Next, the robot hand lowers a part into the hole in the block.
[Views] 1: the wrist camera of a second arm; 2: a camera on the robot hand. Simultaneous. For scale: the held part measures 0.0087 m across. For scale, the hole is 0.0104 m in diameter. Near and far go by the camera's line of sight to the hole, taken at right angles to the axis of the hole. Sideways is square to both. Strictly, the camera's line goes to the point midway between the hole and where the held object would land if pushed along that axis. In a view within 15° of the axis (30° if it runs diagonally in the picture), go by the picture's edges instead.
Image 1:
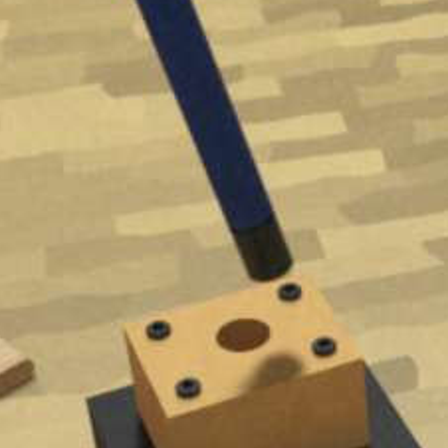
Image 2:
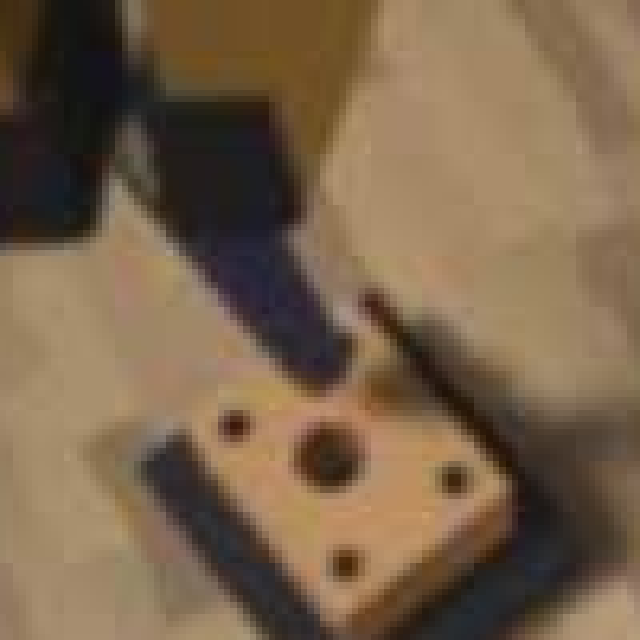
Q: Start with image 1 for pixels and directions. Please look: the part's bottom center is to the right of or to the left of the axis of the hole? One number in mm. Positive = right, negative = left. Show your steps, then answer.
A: Bottom at (272, 272), hole at (243, 335)
Gap along the axis ≈ 15.6 mm
Pushed straight in, it lands at (280, 339)
Its miss has a component of 36.2 px right
Scale that way ≈ 5.37 px/mm
Offset = 36.2 / 5.37 = 6.7 mm
Final answer: 6.7
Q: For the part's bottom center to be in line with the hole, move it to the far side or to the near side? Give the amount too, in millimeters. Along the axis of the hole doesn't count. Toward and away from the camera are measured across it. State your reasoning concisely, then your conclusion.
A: Image 1: bottom at (272, 272), hole at (243, 335)
Image 2: bottom at (318, 364), hole at (330, 456)
Let g be the gap along the axis, d the offset away from image 1's camera, and s the offset to the right in image 1
s ≈ 6.7 mm
In image 1 it looks 10.6 mm out along the axis: 0.79 g + 0.61 d - 0.01 s = 10.6
In image 2 it looks 2.1 mm across the axis (right is positive): -1.0 d - 0.1 s = 2.1
Solving: g = 15.6 mm, d = -2.8 mm
Final answer: far side, 2.8 mm
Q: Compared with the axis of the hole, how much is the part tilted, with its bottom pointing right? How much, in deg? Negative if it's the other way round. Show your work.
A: Bottom at (272, 272)
50 mm back along its center line: (176, 32)
If it were straight, that would be at (244, 29)
The difference has a component of 67.6 px left
At about 6.05 px/mm, that's 67.6 / 6.05 = 11.2 mm
Its tail end leans asin(11.2 / 50) = 13° that way, so its bottom points right
Final answer: 13
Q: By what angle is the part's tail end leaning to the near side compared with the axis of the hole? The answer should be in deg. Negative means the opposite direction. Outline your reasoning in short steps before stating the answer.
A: If it were straight, the part would be seen about 54° from end-on
It's seen about 60° from end-on
Its tail end leans 60 - 54 = 6° to the far side, so its bottom points to the near side
Final answer: -6
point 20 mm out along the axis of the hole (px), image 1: (231, 248)
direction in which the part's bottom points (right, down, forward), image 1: [0.25, 0.82, 0.52]
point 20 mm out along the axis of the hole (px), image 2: (314, 404)
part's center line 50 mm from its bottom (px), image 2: (269, 293)
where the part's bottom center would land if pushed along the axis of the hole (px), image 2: (330, 407)
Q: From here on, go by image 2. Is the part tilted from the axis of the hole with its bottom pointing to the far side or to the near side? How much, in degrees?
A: far side, 13°
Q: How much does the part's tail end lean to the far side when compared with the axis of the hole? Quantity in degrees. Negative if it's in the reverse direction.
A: -13
